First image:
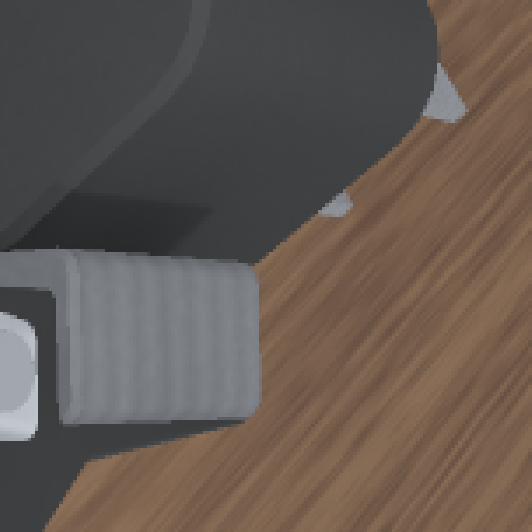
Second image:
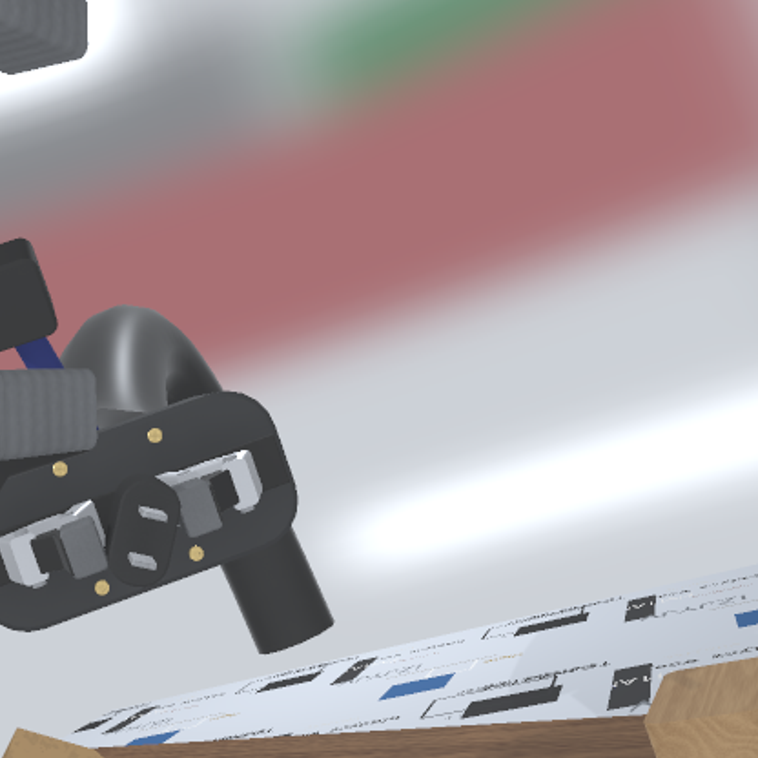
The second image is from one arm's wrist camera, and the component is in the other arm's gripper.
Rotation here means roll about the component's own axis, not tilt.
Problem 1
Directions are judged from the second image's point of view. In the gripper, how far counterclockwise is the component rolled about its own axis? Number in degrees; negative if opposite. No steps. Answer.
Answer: -31.9
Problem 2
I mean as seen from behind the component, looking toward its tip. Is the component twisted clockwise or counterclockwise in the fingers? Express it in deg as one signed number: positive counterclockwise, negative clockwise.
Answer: 31.9
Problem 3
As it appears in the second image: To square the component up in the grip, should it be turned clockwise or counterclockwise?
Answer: counterclockwise
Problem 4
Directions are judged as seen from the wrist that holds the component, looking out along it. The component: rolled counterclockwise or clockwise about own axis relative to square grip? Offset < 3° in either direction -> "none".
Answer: counterclockwise
